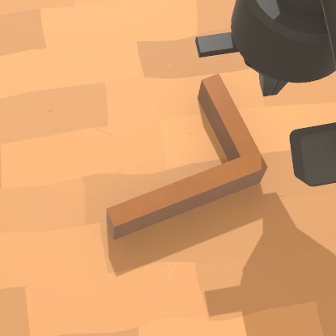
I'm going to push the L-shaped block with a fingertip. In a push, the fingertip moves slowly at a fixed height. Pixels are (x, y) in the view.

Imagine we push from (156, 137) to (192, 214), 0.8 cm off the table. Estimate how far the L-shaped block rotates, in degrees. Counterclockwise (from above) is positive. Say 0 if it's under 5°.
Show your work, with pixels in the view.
In the view, it goes mostly down.
The center of mass is at (201, 168). Projected to the push's height, it's at (199, 172).
The push's line passes left of the center of mass.
Pushing down, left of the center of mass, turns it counterclockwise.
Answer: 15
